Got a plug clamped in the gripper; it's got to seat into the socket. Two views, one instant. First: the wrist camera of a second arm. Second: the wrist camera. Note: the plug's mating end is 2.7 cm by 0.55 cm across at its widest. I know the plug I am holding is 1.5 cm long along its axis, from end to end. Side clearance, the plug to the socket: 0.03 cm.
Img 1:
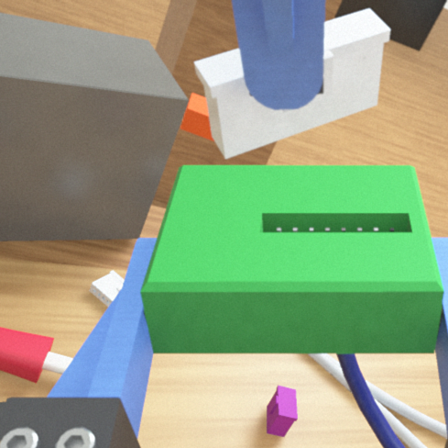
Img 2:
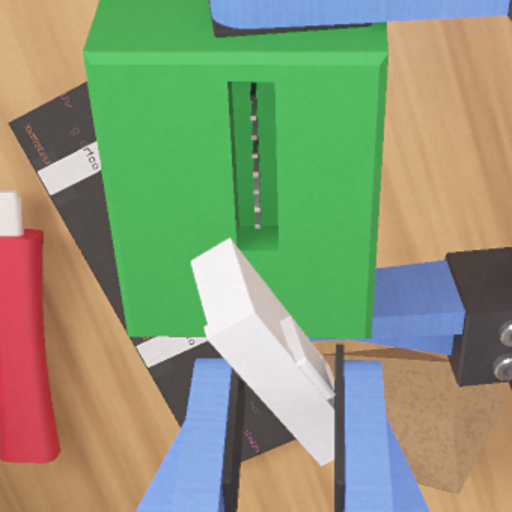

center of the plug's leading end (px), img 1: [296, 121]
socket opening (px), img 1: [335, 222]
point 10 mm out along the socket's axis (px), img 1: [336, 176]
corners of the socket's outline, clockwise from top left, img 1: [261, 213], [408, 213], [412, 232], [259, 232]
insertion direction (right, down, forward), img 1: [0.00, 0.80, 0.60]
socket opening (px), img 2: [254, 171]
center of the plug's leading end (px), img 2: [263, 314]
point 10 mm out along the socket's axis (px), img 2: [250, 215]
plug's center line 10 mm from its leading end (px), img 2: [281, 368]
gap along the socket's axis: 2.17 cm
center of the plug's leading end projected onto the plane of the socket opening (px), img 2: [270, 212]
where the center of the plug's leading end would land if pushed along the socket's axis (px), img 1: [298, 229]
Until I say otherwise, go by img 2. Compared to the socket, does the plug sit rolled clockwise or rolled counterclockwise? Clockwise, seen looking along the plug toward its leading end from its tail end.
counterclockwise
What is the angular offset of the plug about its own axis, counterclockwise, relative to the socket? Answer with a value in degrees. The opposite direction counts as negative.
27
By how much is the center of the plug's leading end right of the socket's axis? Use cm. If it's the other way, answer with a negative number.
0.26
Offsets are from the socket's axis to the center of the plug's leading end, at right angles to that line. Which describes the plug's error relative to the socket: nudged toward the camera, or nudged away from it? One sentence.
It's nudged away from the camera.
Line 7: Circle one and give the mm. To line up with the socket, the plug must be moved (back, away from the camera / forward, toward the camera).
Forward, toward the camera, 6.6 mm
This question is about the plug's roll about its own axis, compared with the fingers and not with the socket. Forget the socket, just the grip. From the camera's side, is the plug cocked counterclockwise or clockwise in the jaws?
counterclockwise
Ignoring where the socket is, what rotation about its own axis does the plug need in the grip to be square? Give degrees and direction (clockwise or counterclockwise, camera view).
27° clockwise
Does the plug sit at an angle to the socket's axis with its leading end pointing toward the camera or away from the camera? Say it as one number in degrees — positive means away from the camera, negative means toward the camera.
2
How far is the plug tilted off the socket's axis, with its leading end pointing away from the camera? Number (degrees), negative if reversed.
2
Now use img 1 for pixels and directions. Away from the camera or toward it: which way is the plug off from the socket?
toward
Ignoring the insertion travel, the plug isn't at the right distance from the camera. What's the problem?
It's too close to the camera.
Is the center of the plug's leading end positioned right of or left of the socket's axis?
left
